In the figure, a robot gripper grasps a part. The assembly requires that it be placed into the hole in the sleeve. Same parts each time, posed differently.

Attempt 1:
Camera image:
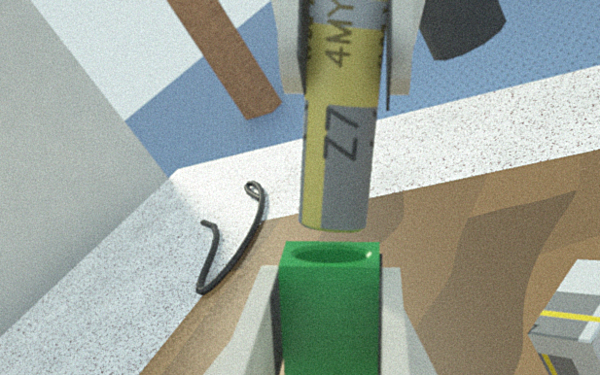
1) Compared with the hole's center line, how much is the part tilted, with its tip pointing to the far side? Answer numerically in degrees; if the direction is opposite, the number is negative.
-0.9
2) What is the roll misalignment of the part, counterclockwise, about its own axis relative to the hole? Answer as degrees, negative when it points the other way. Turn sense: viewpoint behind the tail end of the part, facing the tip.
1.2
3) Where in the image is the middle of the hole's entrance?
(330, 253)

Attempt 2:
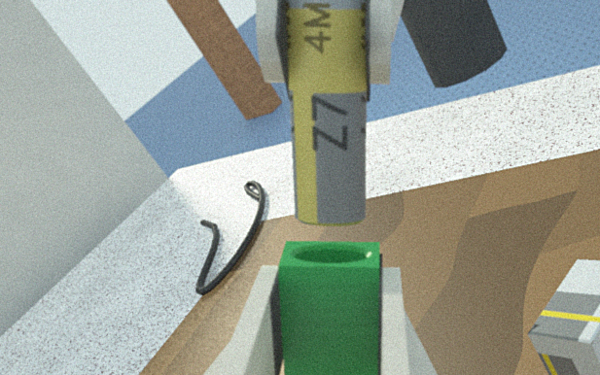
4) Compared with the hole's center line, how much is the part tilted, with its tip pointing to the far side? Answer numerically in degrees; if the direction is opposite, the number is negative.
0.0
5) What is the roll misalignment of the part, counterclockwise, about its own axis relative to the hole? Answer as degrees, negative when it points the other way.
0.0
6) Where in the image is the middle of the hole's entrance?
(330, 253)

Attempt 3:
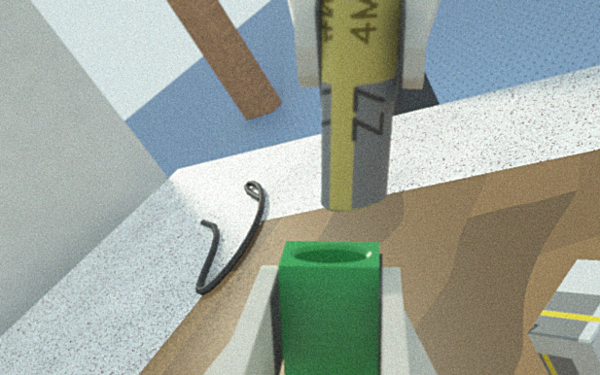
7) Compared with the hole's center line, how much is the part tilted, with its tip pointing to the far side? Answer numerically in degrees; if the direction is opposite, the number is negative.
11.0
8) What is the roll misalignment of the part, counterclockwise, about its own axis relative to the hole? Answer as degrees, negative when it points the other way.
27.6
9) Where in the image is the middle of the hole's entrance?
(330, 253)

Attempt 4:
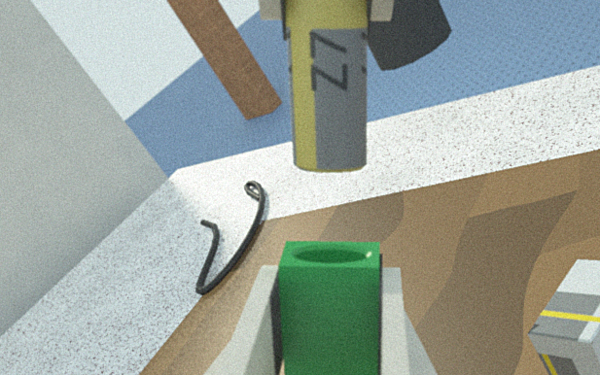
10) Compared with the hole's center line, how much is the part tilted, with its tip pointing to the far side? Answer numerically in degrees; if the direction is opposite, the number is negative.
0.3
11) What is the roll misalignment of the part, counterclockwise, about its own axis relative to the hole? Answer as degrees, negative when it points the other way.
0.0
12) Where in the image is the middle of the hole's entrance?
(330, 253)

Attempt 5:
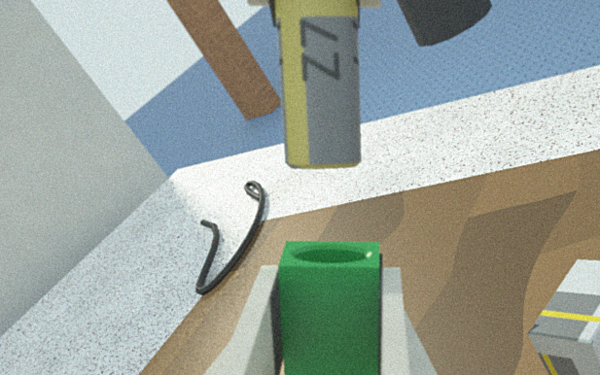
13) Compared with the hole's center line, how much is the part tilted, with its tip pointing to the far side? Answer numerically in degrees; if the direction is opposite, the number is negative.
-9.8
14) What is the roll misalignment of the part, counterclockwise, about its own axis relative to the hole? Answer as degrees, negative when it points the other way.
0.8
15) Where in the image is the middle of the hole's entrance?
(330, 253)
